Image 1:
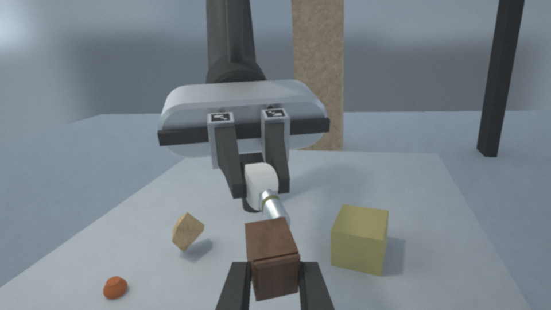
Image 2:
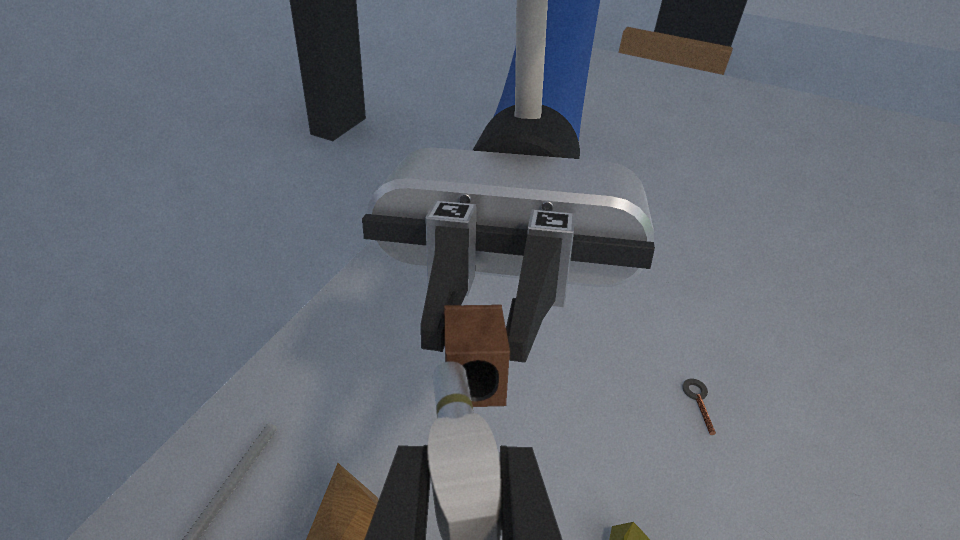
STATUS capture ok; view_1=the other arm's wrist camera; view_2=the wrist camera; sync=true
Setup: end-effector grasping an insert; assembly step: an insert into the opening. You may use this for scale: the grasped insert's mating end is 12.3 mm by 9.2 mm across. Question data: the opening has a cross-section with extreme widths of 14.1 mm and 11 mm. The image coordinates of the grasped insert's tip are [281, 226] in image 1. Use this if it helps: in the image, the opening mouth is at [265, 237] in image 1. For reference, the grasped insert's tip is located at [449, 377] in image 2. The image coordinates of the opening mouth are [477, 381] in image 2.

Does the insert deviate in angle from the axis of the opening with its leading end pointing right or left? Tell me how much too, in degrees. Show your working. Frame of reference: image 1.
Leading end at [281, 226]
30 mm back along its center line: [262, 188]
If it were straight, that would be at [267, 188]
The difference has a component of 4.7 px left
At about 1.89 px/mm, that's 4.7 / 1.89 = 2.5 mm
Its rear end leans asin(2.5 / 30) = 5° that way, so its leading end points right
Answer: 5° right
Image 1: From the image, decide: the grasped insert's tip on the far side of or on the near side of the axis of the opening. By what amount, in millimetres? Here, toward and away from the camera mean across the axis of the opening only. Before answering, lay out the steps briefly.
Image 1: leading end at [281, 226], opening at [265, 237]
Image 2: leading end at [449, 377], opening at [477, 381]
Let g be the gap along the axis, d the offset away from image 1's camera, and s the offset to the right in image 1
s ≈ 8.4 mm
In image 1 it looks 2.4 mm out along the axis: 0.72 g - 0.7 d + 0.03 s = 2.4
In image 2 it looks -1.6 mm out along the axis: 0.68 g + 0.7 d - 0.24 s = -1.6
Solving: g = 1.8 mm, d = -1.2 mm
Answer: 1.2 mm to the near side
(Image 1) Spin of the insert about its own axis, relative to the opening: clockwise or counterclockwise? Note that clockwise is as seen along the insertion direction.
counterclockwise
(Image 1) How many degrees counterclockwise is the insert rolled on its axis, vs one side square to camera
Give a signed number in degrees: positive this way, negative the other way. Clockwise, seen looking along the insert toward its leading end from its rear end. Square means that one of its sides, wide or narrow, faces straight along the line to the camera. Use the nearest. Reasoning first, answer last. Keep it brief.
Across its leading end, its midline runs from [272, 228] to [290, 224]
Square to the camera, that would run from [272, 230] to [289, 221]
So it's rolled about 24° counterclockwise
Answer: 24
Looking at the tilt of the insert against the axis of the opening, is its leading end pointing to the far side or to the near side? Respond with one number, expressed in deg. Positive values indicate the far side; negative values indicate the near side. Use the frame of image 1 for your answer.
1
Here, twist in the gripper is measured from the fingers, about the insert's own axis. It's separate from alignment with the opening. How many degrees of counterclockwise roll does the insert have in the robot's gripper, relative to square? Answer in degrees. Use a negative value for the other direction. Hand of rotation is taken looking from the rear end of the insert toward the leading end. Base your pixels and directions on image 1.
4
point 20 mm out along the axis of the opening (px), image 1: [256, 209]
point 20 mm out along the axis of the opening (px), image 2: [482, 435]
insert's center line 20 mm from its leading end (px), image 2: [457, 432]
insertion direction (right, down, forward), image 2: [-0.07, -0.51, 0.86]
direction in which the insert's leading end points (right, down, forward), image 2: [-0.15, -0.50, 0.85]
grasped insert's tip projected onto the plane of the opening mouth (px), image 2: [449, 373]
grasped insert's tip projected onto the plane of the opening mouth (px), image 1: [282, 229]
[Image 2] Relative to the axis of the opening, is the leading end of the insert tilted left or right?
left
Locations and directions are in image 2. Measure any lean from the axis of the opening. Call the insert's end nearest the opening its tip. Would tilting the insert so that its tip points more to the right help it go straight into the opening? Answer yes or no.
yes
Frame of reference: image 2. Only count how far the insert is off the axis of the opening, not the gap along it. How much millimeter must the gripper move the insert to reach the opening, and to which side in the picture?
7.7 mm to the right
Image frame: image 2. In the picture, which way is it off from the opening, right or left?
left
